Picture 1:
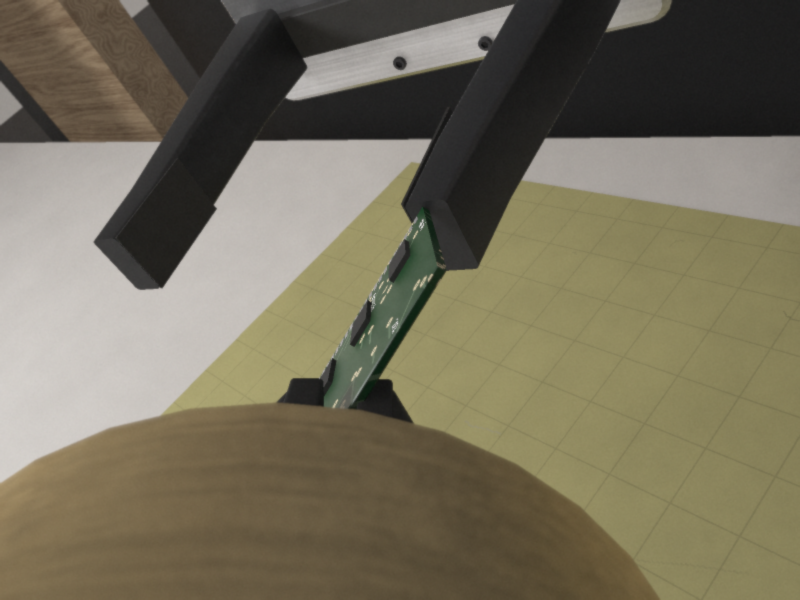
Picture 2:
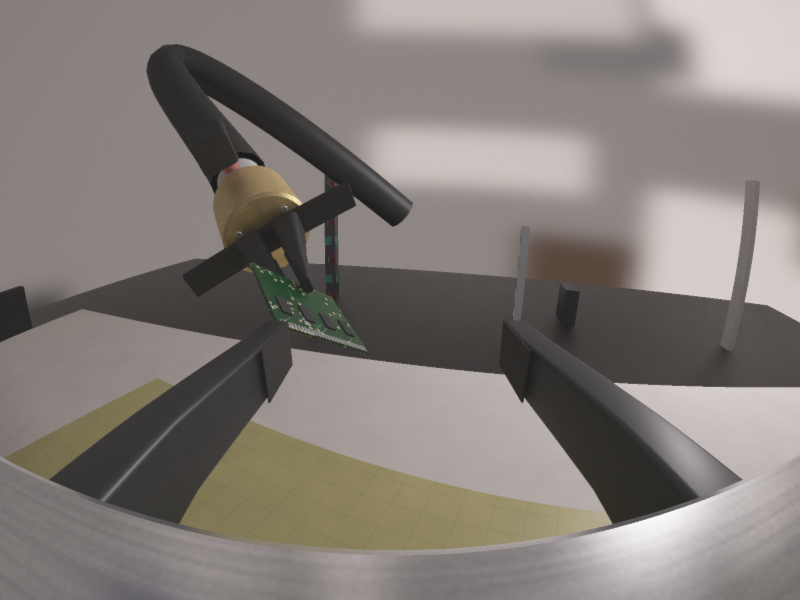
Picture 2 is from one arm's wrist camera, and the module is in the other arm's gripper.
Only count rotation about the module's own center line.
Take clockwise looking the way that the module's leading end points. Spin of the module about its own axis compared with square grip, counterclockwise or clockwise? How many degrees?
30 deg clockwise
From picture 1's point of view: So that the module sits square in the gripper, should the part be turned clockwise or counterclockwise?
counterclockwise
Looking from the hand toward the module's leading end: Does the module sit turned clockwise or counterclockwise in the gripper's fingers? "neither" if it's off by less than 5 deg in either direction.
clockwise
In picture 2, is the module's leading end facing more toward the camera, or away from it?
toward
